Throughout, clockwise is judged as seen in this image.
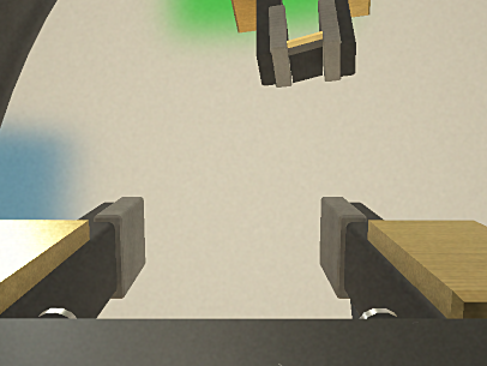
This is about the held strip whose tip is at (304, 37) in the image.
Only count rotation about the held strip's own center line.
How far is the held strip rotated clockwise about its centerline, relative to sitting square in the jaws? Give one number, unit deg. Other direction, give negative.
-9

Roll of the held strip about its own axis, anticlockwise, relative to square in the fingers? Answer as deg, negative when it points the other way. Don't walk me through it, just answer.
9
